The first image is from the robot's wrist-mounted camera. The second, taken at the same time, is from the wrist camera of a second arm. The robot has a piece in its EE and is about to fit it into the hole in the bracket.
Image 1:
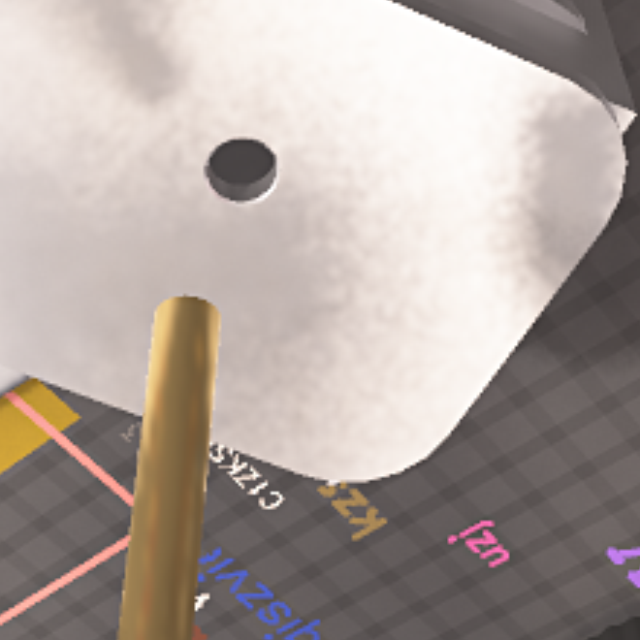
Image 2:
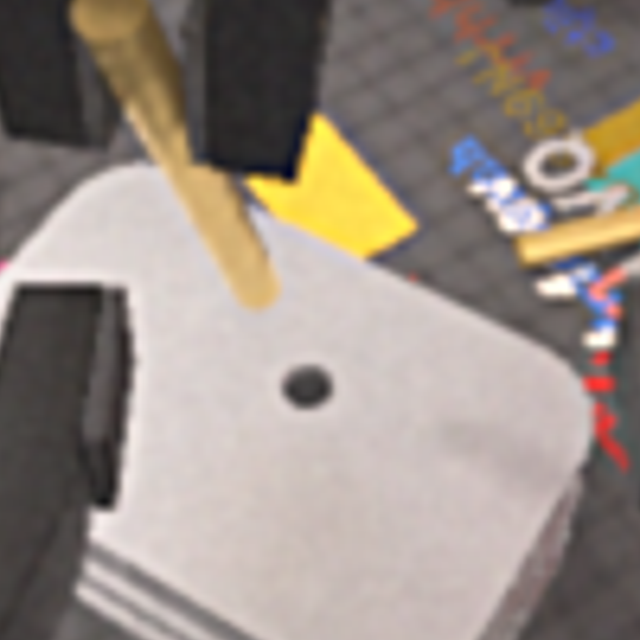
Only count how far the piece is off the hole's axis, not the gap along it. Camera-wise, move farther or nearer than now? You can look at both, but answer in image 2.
Nearer

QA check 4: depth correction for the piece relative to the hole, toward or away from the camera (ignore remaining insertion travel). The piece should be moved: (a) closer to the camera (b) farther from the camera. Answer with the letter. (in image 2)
a

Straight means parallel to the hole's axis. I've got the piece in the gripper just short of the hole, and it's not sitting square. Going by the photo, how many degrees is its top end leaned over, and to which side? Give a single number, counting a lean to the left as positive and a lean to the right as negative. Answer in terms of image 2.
7°

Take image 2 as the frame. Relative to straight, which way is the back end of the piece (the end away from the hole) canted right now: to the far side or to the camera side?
Camera side

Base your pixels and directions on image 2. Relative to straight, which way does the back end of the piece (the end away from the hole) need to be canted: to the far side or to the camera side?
Far side
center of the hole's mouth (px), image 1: (241, 172)
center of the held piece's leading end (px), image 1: (187, 318)
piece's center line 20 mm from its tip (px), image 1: (172, 468)
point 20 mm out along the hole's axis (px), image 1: (241, 267)
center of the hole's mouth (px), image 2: (308, 385)
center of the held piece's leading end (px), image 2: (256, 287)
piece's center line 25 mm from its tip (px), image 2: (222, 221)
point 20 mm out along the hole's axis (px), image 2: (300, 318)
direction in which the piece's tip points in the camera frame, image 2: [0.14, 0.36, 0.92]
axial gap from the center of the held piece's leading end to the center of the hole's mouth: 0.0287 m
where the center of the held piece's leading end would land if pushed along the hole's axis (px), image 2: (271, 385)
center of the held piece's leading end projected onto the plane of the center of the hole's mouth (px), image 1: (193, 178)
